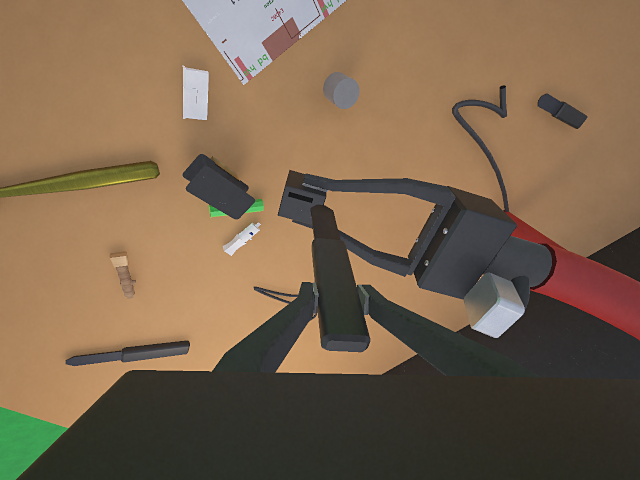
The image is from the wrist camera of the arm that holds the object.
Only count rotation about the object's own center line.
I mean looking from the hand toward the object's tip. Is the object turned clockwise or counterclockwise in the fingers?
Clockwise
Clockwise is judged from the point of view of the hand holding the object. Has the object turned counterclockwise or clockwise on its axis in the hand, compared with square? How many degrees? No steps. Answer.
Clockwise, 5 degrees
